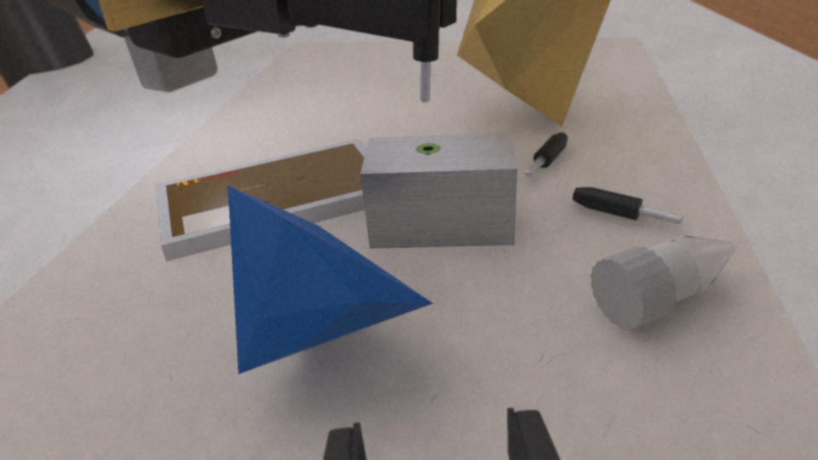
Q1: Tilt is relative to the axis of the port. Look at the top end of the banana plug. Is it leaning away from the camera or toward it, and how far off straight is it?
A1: Toward the camera, 3 degrees
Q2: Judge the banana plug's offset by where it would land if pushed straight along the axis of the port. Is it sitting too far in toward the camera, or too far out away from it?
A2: Too far in toward the camera
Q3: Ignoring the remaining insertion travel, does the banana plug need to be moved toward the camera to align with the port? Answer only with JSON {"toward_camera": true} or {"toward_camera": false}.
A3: {"toward_camera": false}
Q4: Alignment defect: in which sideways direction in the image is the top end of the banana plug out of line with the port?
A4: Right
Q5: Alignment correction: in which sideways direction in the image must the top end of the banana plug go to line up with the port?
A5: Left
